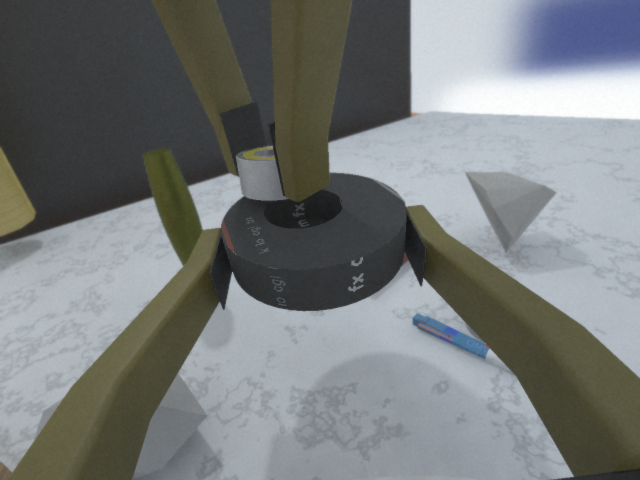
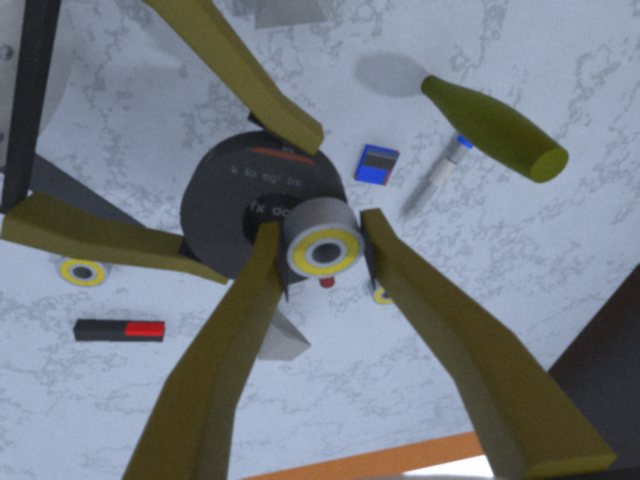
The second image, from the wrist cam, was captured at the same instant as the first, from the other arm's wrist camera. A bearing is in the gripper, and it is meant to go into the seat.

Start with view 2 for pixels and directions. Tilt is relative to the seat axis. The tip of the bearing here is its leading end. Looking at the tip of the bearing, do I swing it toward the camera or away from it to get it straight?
Away
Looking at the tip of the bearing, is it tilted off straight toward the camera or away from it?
Toward
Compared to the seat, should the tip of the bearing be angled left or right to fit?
Right.
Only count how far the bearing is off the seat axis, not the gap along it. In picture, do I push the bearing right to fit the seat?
No
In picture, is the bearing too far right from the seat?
Yes
